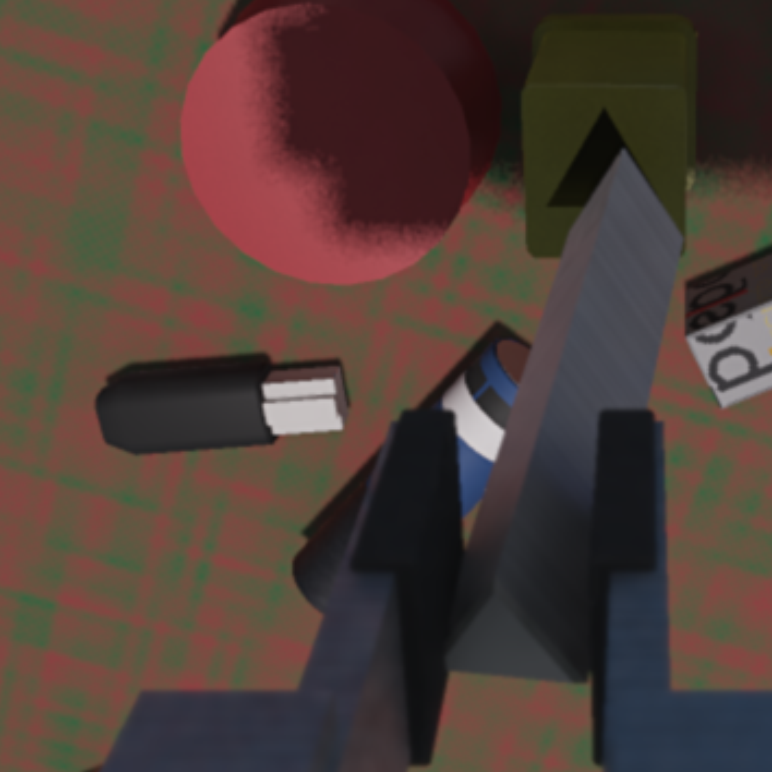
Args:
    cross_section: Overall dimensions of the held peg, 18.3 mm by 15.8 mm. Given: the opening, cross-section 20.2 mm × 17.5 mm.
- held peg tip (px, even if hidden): x=626, y=203
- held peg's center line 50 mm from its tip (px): x=568, y=409
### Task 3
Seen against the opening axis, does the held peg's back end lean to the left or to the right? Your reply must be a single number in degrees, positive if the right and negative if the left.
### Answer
-5
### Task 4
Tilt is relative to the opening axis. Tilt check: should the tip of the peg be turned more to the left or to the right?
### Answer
left
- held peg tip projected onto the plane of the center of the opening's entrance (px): x=629, y=172
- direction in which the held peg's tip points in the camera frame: [0.14, -0.60, 0.78]
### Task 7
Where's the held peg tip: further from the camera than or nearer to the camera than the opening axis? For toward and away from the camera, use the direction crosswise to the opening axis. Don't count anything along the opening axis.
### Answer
nearer
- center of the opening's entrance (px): x=604, y=174
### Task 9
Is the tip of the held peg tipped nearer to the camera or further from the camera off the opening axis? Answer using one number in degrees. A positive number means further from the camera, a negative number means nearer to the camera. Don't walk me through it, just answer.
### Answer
-15
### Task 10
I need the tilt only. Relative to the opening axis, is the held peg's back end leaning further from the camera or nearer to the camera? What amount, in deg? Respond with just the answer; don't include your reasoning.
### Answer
further, 15 degrees
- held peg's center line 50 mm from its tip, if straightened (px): x=612, y=331
